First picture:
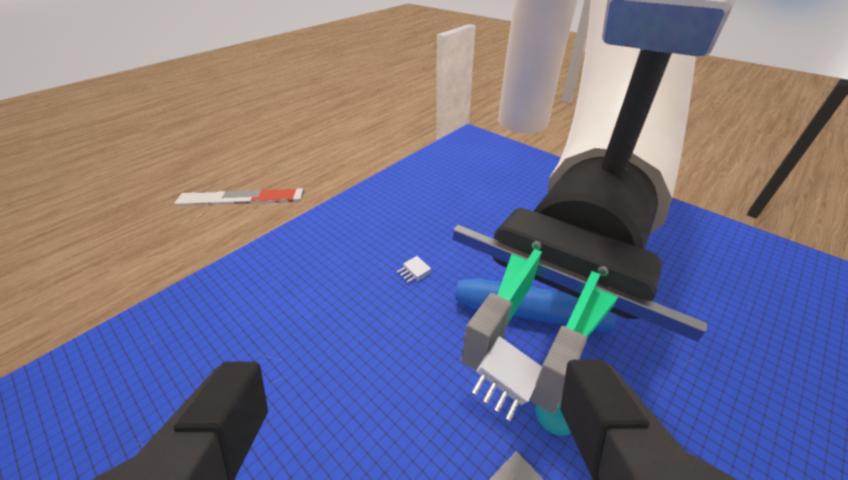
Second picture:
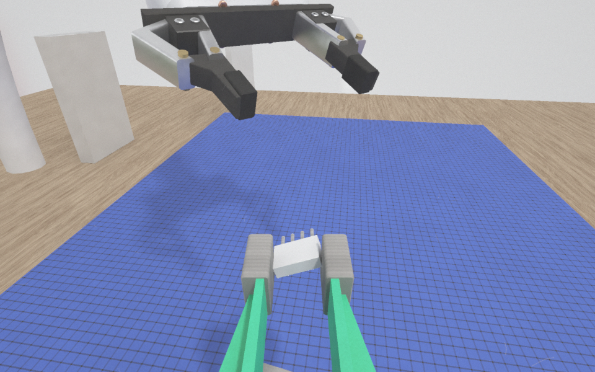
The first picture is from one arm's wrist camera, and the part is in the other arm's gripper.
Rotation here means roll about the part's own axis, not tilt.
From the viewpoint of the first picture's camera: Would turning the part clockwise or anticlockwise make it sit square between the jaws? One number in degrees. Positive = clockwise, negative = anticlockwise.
-18
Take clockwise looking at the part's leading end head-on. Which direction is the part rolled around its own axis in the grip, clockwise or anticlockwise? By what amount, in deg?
18° clockwise
